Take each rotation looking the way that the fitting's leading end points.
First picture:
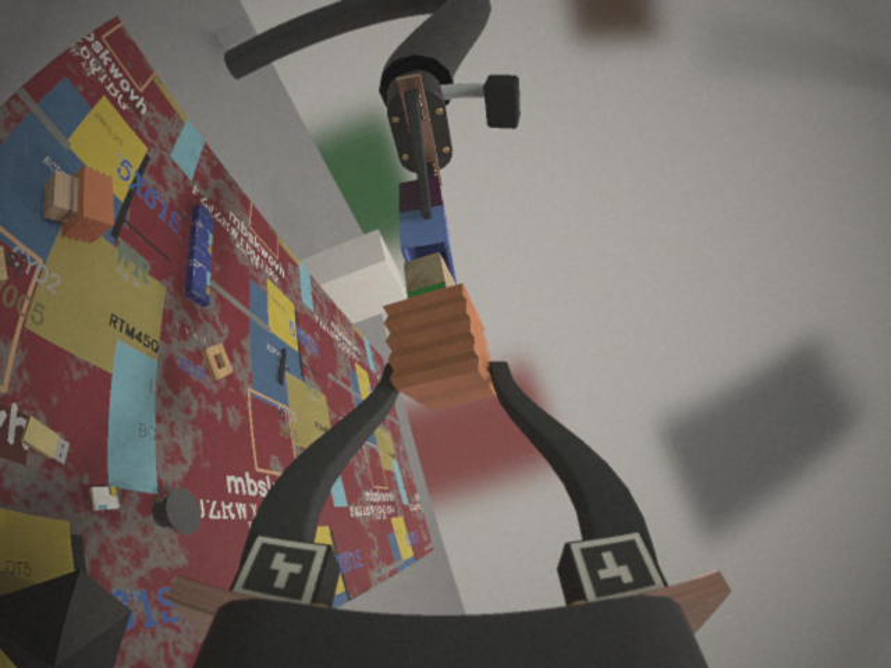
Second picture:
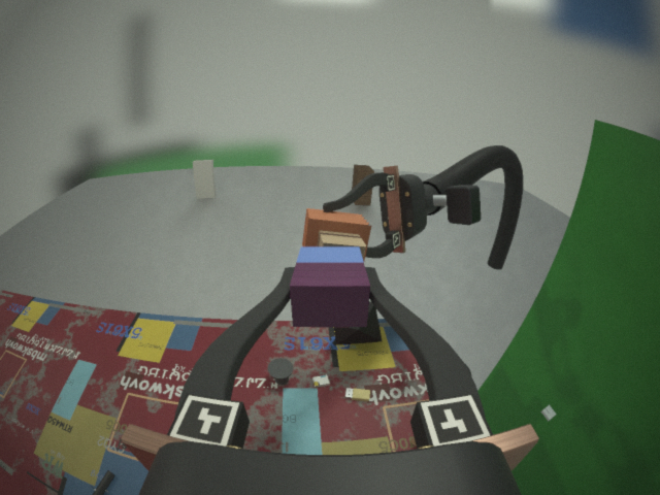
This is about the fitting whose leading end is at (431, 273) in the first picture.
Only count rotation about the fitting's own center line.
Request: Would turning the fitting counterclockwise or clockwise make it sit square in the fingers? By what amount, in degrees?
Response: 15° clockwise

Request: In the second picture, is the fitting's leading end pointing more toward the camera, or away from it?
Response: Toward
